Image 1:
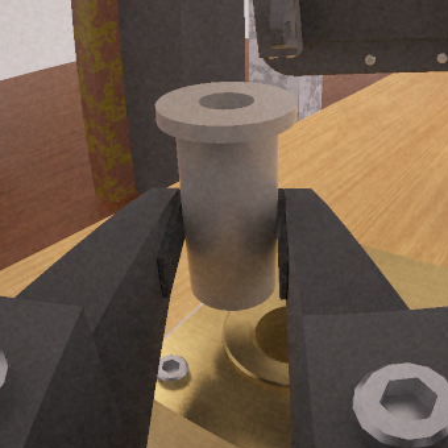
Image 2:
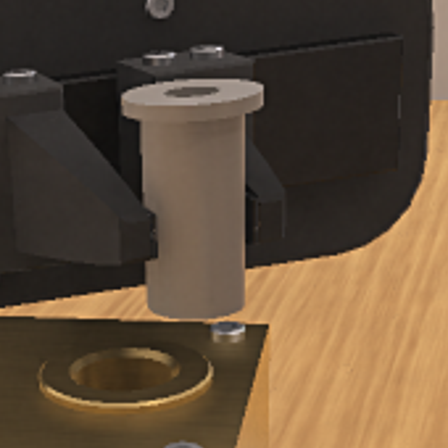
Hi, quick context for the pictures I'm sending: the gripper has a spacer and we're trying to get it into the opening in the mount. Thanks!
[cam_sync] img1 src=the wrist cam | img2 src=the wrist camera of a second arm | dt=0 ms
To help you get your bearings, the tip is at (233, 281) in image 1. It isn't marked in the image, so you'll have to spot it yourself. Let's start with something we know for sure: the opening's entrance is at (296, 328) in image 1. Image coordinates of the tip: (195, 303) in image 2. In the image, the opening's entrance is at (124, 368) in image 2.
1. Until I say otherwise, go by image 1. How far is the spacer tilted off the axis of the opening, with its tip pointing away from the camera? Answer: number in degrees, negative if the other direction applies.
0
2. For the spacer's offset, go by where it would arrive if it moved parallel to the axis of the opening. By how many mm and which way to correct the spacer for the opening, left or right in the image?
9.9 mm right
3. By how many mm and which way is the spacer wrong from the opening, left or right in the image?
9.9 mm left
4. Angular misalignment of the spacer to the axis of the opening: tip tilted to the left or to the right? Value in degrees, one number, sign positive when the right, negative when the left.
0
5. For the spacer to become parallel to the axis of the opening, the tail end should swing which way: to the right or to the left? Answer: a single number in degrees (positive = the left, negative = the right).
0
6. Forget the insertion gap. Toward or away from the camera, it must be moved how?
Toward the camera
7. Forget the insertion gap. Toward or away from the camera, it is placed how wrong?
Too far away from the camera
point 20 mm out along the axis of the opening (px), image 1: (302, 226)
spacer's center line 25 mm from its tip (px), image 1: (227, 127)
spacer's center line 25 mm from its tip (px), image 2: (192, 119)
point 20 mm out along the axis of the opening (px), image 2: (118, 229)
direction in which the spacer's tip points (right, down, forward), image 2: [0.10, 0.93, 0.36]
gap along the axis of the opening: 8.6 mm
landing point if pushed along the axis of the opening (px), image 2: (197, 362)
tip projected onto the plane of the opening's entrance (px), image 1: (235, 321)
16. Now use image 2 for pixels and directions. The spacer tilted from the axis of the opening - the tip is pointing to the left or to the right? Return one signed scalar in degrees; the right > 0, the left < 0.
0
